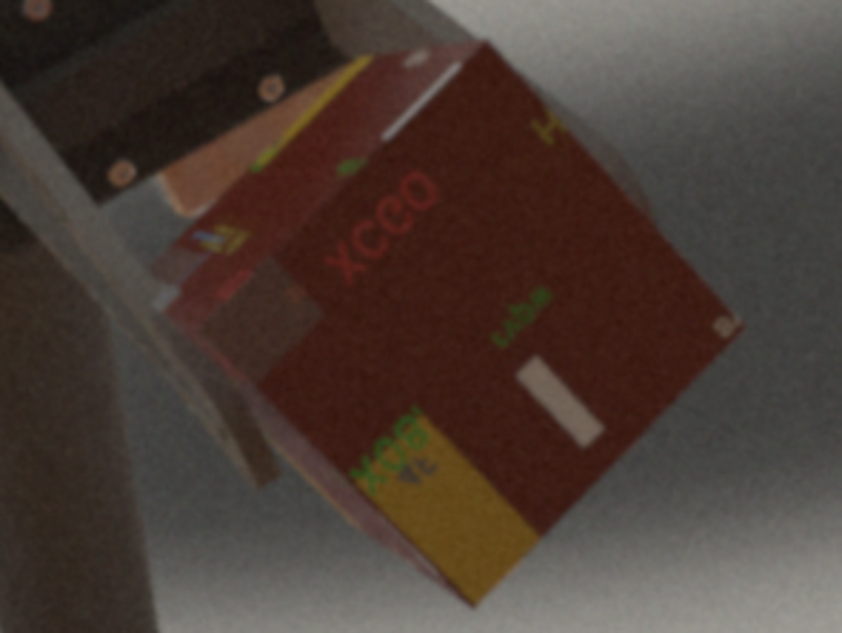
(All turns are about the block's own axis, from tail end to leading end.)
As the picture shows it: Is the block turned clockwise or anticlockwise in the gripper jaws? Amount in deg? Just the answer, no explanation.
Anticlockwise, 15 deg

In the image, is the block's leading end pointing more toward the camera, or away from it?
Toward

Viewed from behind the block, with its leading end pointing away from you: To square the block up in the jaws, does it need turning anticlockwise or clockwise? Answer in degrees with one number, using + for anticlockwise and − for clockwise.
15

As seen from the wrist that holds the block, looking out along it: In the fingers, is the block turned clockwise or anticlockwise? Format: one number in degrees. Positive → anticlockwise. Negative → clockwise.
-15
